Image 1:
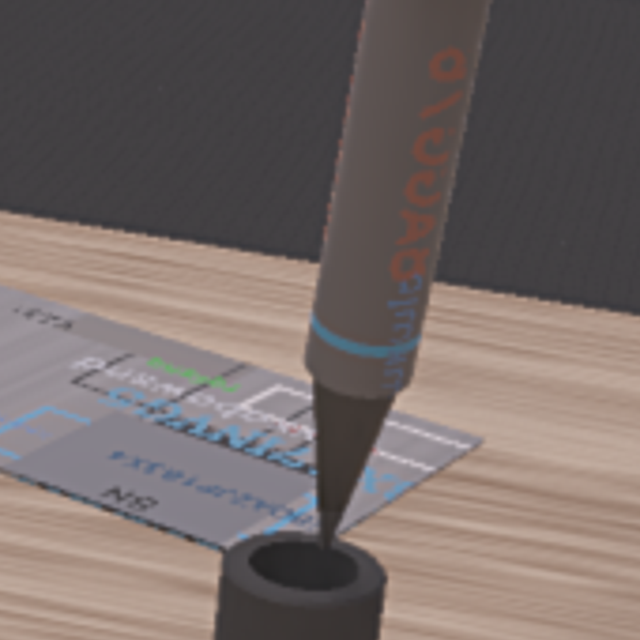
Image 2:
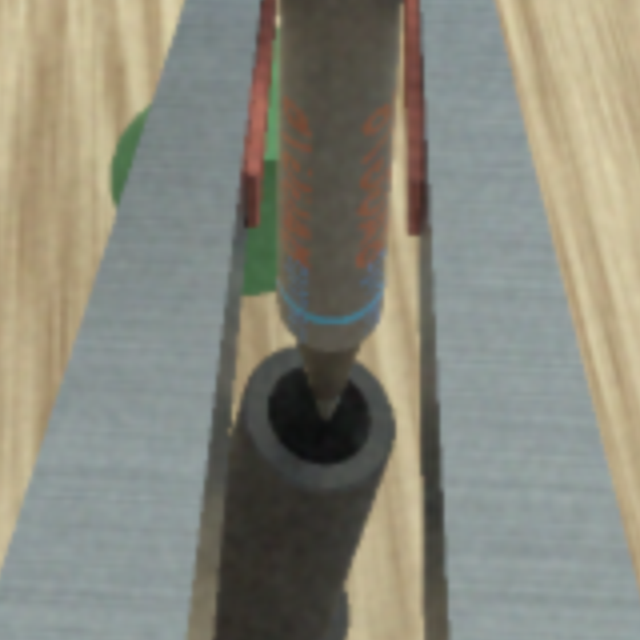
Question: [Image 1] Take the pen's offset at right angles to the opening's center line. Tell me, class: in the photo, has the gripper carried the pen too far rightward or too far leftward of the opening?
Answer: It has carried it too far rightward.
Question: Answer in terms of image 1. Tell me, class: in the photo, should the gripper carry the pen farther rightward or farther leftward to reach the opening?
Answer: It should carry it farther leftward.
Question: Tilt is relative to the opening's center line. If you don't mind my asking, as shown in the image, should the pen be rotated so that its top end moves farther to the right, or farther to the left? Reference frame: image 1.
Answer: Its top end should move 3.0° farther to the left.
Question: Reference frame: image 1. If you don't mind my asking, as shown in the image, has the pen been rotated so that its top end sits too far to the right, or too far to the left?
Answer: Its top end sits 3.0° too far to the right.
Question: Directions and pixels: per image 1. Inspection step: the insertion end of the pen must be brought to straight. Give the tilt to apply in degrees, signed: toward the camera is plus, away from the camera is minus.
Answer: 11.3°
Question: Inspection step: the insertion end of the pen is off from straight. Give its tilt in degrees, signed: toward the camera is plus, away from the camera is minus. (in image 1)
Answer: -11.3°
